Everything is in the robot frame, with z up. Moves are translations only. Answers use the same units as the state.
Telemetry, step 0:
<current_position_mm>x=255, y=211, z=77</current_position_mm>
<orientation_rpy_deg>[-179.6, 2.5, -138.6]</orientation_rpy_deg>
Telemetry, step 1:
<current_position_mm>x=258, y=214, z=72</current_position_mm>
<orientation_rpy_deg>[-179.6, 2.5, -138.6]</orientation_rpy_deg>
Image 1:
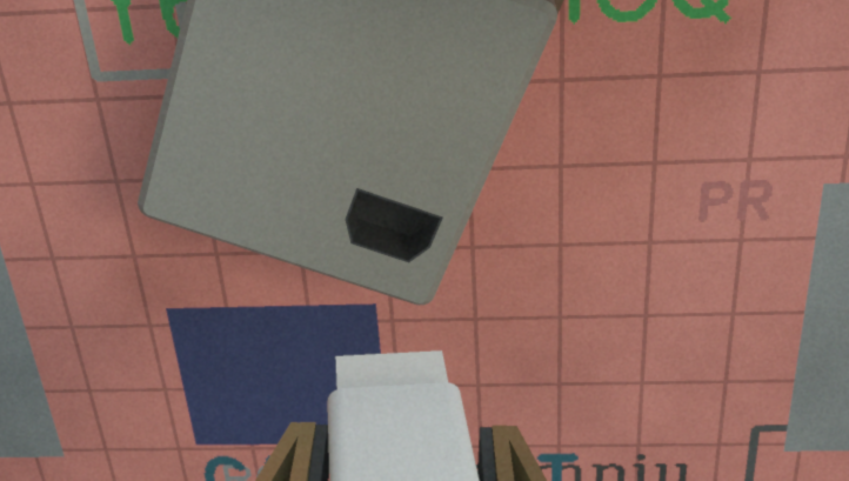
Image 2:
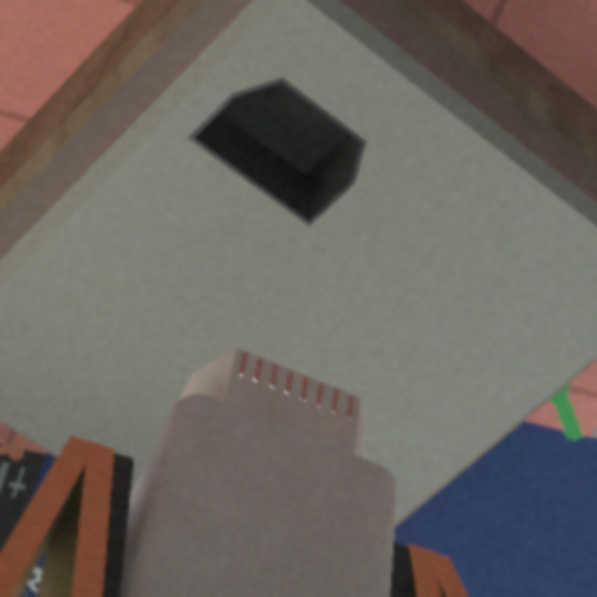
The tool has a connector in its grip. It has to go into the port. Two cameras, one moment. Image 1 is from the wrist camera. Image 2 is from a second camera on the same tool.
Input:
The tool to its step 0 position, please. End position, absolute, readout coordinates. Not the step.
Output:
x=255, y=211, z=77

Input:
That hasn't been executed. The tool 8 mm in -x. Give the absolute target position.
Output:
x=250, y=214, z=72
